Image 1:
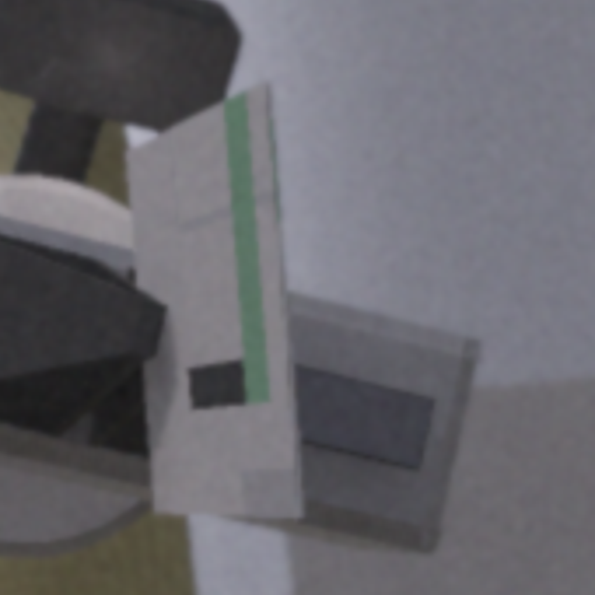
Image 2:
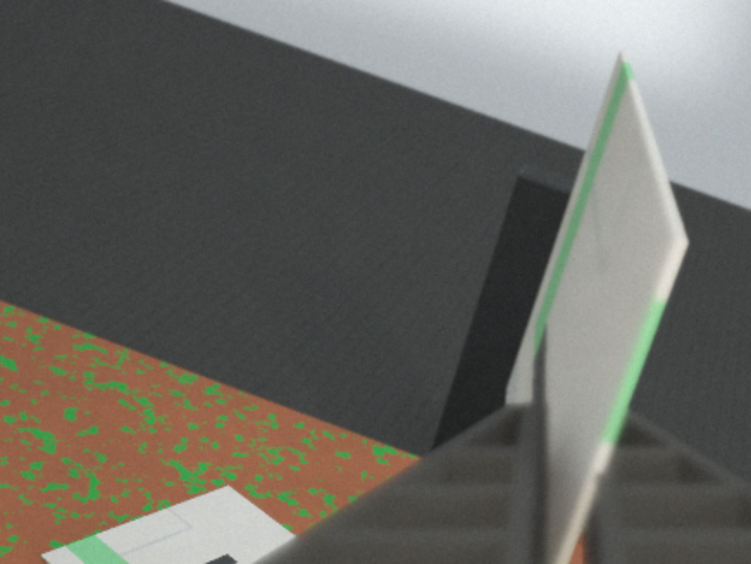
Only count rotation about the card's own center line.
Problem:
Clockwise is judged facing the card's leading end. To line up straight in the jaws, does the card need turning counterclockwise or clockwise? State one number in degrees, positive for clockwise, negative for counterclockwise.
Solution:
17.7
